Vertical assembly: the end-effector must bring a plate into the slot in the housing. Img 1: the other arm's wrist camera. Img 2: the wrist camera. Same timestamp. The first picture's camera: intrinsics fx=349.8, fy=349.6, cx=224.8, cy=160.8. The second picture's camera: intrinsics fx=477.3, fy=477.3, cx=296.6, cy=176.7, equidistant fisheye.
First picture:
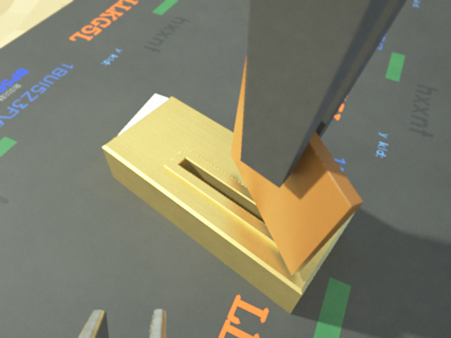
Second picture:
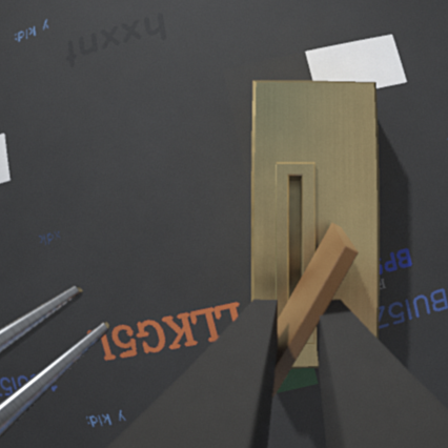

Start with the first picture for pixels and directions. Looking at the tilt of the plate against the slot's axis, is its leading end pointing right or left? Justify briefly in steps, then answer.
Leading end at (261, 207)
10 mm back along its center line: (266, 196)
If it were straight, that would be at (264, 194)
The difference has a component of 1.7 px right
At about 2.54 px/mm, that's 1.7 / 2.54 = 0.7 mm
Its back end leans asin(0.7 / 10) = 4° that way, so its leading end points left
=> Left
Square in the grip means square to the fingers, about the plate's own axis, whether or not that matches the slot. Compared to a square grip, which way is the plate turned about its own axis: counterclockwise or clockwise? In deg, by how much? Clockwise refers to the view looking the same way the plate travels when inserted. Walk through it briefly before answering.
Across its leading end, its midline runs from (233, 153) to (295, 273)
Square in the fingers, that would run from (208, 168) to (321, 251)
So it's rolled about 29° clockwise
=> Clockwise, 29°
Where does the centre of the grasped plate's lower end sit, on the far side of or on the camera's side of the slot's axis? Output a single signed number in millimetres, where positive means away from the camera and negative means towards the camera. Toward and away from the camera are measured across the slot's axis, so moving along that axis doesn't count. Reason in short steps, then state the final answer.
Leading end at (261, 207), slot at (232, 195)
Gap along the axis ≈ 3.3 mm
Pushed straight in, it lands at (261, 211)
Its miss has a component of 12.2 px towards the camera
Scale that way ≈ 1.96 px/mm
Offset = 12.2 / 1.96 = 6.2 mm
=> -6.2
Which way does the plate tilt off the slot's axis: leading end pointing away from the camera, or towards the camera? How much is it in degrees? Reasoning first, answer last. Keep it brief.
Leading end at (261, 207)
10 mm back along its center line: (266, 196)
If it were straight, that would be at (264, 194)
The difference has a component of 1.8 px towards the camera
At about 2.1 px/mm, that's 1.8 / 2.1 = 0.9 mm
Its back end leans asin(0.9 / 10) = 5° that way, so its leading end points away from the camera
=> Away, 5°
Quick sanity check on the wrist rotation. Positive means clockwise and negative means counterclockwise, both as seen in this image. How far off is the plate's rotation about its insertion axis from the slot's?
29°
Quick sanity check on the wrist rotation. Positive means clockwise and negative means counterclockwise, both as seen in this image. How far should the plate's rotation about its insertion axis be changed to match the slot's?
-29°
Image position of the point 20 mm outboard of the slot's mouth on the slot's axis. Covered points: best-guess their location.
(235, 167)
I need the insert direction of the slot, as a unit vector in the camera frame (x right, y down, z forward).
[-0.03, 0.62, 0.78]
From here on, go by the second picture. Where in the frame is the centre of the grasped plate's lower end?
(298, 293)
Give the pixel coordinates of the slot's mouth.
(295, 254)
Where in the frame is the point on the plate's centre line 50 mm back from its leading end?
(295, 337)
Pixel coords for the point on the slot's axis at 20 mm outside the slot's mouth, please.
(296, 257)
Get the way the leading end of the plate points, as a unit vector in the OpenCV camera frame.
[0.02, 0.00, 1.00]
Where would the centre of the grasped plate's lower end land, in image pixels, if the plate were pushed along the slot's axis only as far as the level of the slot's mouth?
(298, 292)
